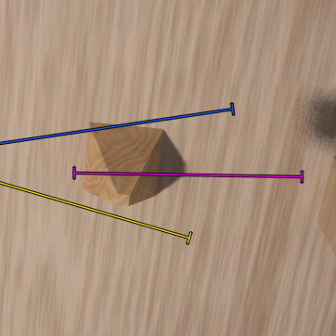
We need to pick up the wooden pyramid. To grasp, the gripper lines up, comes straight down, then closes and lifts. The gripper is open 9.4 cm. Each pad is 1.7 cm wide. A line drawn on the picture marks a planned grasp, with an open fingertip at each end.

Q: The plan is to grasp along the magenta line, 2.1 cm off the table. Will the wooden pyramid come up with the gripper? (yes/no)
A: yes
